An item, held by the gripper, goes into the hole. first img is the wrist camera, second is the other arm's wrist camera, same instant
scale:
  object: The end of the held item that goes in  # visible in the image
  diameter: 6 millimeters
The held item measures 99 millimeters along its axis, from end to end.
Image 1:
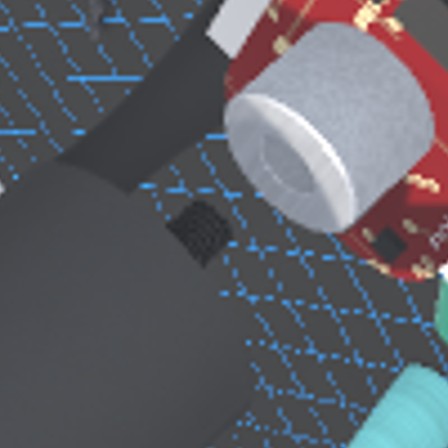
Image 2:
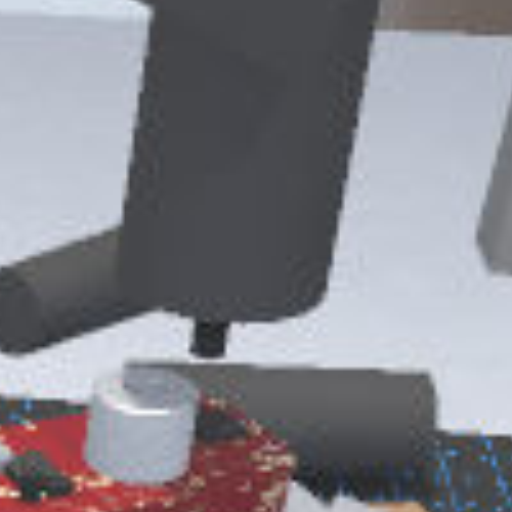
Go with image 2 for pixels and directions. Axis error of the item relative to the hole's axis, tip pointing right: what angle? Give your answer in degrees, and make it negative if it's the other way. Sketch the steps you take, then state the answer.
Tip at (207, 352)
30 mm back along its center line: (236, 170)
If it were straight, that would be at (236, 170)
The difference has a component of 0.0 px right
At about 6.67 px/mm, that's 0.0 / 6.67 = 0.0 mm
Its rear end leans asin(0.0 / 30) = 0° that way
Final answer: 0

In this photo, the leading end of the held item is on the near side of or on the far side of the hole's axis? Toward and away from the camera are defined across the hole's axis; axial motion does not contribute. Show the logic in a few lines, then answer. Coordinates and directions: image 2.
Image 2: tip at (207, 352), hole at (145, 388)
Image 1: tip at (213, 220), hole at (286, 166)
Let g be the gap along the axis, d the offset away from image 2's camera, and s the offset to the right in image 2
s ≈ 9.0 mm
In image 2 it looks 6.7 mm out along the axis: 0.91 g + 0.42 d - 0.01 s = 6.7
In image 1 it looks -1.0 mm across the axis (down is positive): 0.86 d - 0.5 s = -1.0
Solving: g = 5.6 mm, d = 4.1 mm
Final answer: far side

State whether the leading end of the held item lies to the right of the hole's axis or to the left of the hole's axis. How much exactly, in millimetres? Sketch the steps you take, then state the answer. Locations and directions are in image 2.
Tip at (207, 352), hole at (145, 388)
Gap along the axis ≈ 5.5 mm
Pushed straight in, it lands at (202, 383)
Its miss has a component of 55.1 px right
Scale that way ≈ 6.11 px/mm
Offset = 55.1 / 6.11 = 9.0 mm
Final answer: right, 9.0 mm
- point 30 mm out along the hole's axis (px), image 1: (84, 351)
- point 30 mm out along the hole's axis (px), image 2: (170, 209)
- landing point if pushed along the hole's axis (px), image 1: (247, 189)
